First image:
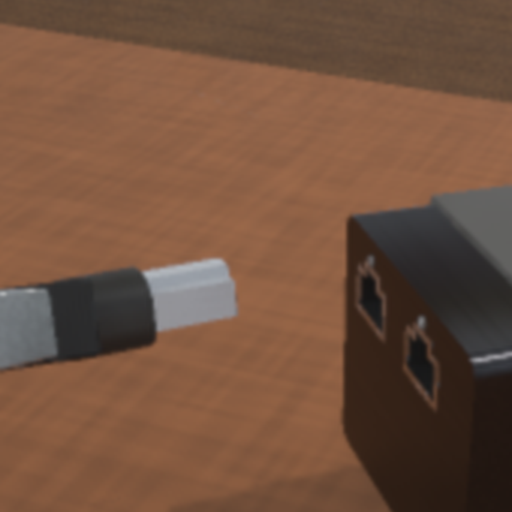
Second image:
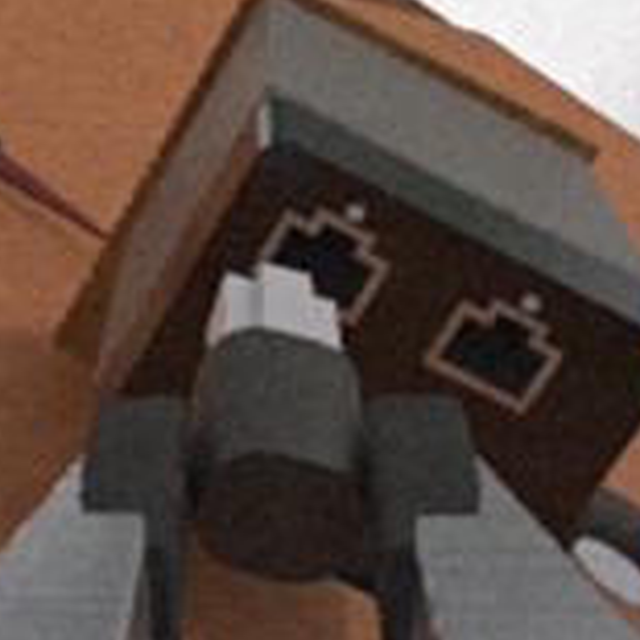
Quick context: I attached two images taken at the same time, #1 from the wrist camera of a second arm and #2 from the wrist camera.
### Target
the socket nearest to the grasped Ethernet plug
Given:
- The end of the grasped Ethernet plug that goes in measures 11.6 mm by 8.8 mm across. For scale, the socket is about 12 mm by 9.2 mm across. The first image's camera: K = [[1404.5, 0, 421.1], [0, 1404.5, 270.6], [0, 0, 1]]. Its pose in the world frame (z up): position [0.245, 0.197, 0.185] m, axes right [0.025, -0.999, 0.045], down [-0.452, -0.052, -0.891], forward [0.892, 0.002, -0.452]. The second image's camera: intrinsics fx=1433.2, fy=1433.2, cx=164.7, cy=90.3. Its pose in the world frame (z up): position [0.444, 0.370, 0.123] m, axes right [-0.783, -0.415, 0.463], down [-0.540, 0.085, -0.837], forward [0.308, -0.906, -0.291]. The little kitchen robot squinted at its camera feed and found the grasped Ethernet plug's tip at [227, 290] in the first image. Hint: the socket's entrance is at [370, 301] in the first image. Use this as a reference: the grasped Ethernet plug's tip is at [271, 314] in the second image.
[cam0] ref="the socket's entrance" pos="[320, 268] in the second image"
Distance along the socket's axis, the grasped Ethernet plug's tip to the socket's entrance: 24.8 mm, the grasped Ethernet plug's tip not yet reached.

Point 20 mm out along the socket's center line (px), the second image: [327, 344]
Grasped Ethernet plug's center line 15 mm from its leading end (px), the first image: [145, 305]
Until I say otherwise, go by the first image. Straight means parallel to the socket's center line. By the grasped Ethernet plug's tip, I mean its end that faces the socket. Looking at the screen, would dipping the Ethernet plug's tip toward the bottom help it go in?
Yes
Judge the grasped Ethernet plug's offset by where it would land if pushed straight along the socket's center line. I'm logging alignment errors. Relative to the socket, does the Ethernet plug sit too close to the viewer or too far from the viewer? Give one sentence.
It sits too far from the viewer.
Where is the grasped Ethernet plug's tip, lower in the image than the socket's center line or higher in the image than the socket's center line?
Higher
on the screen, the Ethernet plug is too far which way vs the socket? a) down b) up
b
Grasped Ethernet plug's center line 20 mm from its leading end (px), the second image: [275, 420]
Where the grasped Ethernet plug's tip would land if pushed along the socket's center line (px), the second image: [270, 223]
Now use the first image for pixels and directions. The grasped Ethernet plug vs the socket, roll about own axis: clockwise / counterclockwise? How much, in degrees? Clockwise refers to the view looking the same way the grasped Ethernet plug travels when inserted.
12° counterclockwise
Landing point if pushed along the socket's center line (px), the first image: [356, 271]
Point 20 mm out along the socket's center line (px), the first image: [265, 317]
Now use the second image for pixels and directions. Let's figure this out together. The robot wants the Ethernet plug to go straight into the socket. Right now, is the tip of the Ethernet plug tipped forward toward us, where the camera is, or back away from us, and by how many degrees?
Forward toward us, 3 degrees.
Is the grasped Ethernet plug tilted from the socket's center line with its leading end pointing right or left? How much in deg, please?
1° left
